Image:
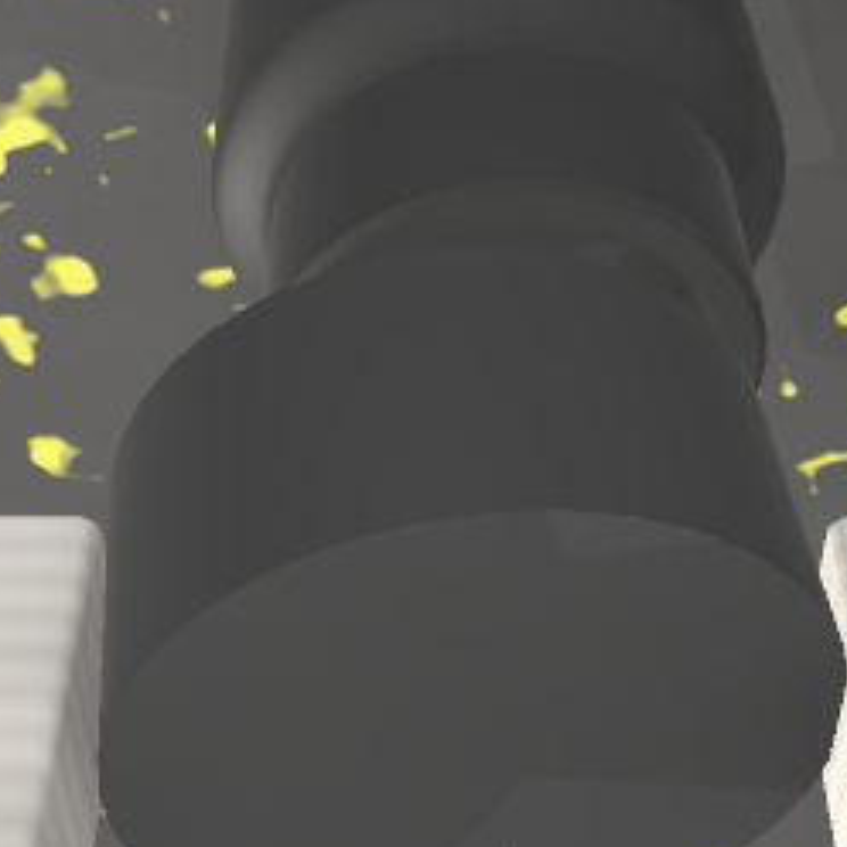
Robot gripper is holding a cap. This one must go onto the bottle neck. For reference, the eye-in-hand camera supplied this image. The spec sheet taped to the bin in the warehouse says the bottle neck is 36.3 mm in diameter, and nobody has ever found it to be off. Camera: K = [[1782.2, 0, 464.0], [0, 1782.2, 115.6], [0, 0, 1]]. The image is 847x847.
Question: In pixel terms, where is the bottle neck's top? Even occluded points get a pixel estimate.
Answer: (517, 378)
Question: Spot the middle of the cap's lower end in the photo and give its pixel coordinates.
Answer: (442, 487)
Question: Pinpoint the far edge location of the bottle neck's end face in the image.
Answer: (525, 534)
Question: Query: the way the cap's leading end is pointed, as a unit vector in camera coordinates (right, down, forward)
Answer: [-0.12, -0.62, 0.78]
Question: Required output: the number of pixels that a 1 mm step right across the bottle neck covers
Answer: 13.9
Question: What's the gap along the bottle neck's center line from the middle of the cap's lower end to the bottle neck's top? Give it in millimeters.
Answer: 12.3 mm
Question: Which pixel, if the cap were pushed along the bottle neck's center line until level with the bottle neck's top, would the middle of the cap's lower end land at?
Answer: (436, 352)
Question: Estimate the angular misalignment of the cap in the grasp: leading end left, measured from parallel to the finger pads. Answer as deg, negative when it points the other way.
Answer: 7
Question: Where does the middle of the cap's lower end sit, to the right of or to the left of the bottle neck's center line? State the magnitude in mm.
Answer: left, 5.6 mm
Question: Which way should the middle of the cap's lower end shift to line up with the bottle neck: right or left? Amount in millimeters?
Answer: right, 5.6 mm
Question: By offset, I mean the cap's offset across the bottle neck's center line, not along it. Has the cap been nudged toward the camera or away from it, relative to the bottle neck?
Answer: Toward it
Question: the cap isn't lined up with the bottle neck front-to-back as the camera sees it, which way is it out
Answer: forward, toward the camera
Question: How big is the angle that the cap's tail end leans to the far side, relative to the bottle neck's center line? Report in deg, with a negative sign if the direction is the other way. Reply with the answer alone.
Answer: 1
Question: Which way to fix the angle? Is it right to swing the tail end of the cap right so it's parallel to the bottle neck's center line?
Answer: no
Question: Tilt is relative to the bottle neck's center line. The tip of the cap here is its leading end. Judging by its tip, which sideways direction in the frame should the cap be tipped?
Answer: Right
